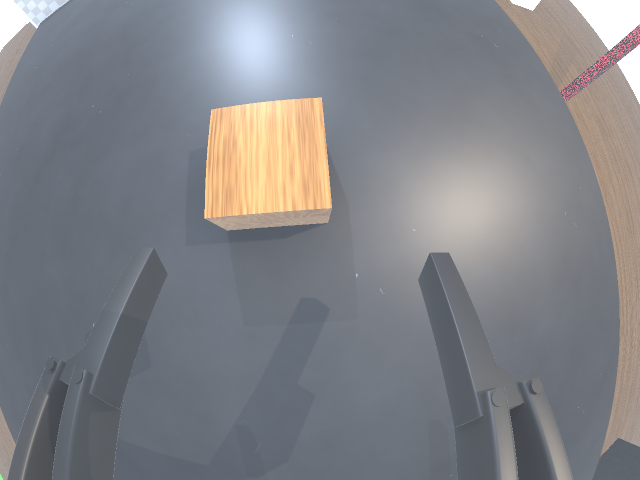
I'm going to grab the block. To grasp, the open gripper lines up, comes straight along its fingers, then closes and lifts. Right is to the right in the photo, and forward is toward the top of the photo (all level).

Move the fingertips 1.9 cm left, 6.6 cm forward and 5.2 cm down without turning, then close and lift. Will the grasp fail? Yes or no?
No

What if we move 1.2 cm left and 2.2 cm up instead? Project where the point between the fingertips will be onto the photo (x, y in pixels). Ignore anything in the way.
[239, 263]

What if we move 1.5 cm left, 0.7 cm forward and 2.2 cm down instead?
[259, 252]
